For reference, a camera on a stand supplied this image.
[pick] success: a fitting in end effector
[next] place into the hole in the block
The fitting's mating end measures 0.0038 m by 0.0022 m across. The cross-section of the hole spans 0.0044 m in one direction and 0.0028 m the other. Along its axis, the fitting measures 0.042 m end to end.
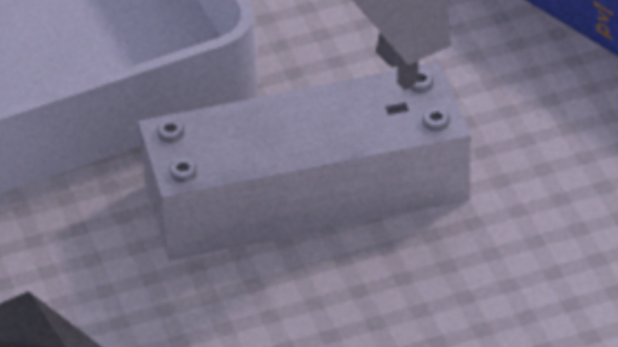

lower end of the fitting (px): (407, 85)
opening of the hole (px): (397, 108)
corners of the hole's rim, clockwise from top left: (384, 106), (405, 102), (409, 111), (388, 115)
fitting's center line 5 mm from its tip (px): (407, 66)
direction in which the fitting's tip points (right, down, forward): [0.03, 0.64, 0.77]
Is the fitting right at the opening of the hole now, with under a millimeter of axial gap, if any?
no
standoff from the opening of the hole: 10 mm
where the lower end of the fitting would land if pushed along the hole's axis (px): (408, 125)
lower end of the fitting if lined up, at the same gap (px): (396, 69)
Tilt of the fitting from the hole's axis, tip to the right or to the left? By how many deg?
2° left
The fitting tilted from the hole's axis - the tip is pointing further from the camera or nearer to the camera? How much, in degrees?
Unclear from this view: probably between 10° nearer and 20° further. I'd look again from closer, or from another side.
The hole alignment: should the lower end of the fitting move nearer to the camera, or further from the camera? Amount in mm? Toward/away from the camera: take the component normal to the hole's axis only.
5 mm further
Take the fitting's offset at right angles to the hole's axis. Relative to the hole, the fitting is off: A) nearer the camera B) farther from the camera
A
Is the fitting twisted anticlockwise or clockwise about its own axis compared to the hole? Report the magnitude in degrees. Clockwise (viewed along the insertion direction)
Can't tell exactly from this view: somewhere between 2° clockwise and 37° anticlockwise. A closer look or another angle would help.
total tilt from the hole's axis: 2°
